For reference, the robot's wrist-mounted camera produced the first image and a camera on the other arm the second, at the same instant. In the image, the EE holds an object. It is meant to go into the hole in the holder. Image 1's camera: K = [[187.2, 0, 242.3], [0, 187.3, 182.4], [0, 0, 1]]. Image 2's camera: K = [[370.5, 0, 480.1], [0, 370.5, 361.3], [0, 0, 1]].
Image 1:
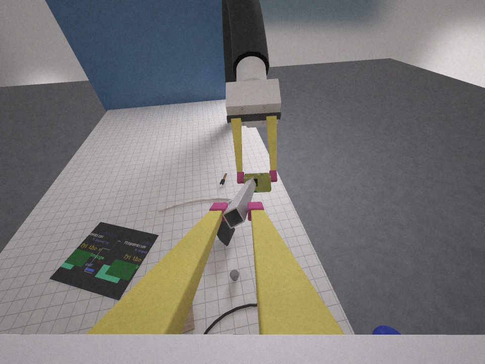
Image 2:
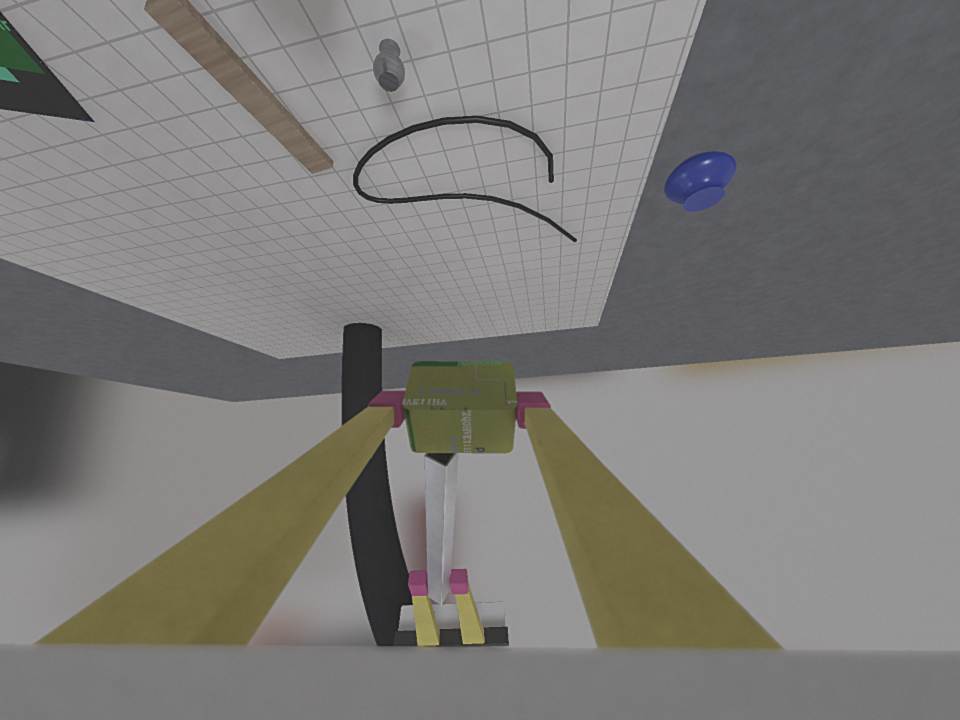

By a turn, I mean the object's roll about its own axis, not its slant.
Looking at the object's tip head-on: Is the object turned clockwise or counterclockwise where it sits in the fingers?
clockwise
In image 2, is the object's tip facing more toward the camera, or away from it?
toward
